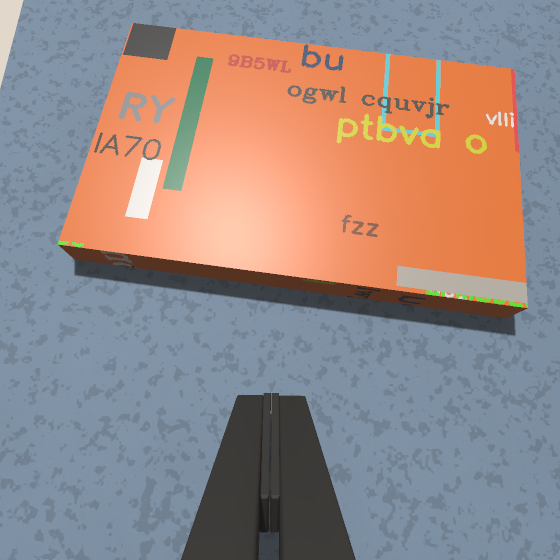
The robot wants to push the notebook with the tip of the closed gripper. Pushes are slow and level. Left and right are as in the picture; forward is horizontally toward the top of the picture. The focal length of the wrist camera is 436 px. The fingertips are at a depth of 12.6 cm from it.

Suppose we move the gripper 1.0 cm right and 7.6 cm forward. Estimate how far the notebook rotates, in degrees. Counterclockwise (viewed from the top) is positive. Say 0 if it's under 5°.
0

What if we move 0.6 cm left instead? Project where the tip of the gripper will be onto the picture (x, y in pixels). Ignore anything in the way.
(251, 408)

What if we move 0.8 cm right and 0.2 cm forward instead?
(297, 400)
